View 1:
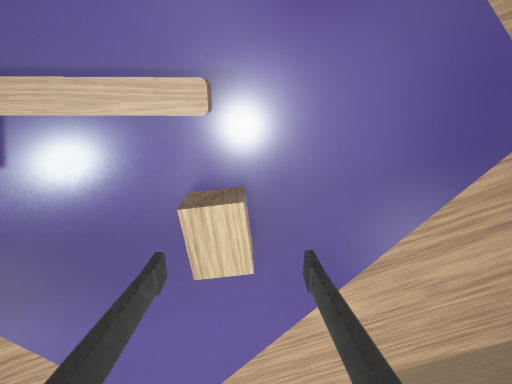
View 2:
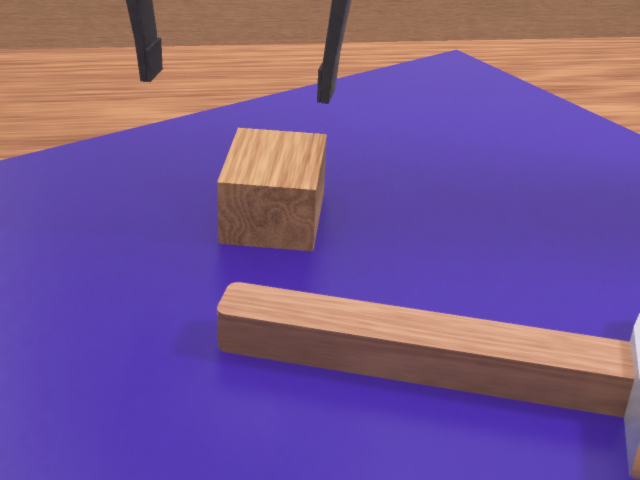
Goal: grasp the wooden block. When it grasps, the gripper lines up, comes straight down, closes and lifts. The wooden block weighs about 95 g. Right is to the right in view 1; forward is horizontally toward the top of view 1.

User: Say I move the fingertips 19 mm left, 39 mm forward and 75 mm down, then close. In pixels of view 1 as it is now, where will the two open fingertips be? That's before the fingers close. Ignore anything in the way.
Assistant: (165, 176) and (269, 175)

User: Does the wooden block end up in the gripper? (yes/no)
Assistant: no

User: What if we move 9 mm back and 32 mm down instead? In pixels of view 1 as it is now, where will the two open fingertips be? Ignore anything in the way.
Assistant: (179, 249) and (295, 248)

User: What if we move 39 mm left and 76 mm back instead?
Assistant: (127, 347) and (247, 345)

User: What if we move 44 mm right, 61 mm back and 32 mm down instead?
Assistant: (236, 299) and (341, 297)

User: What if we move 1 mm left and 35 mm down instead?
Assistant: (178, 237) and (293, 236)

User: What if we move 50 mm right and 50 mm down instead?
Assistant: (241, 227) and (348, 226)

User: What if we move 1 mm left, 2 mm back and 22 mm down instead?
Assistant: (174, 248) and (296, 246)

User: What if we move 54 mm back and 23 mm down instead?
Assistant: (182, 301) and (293, 299)
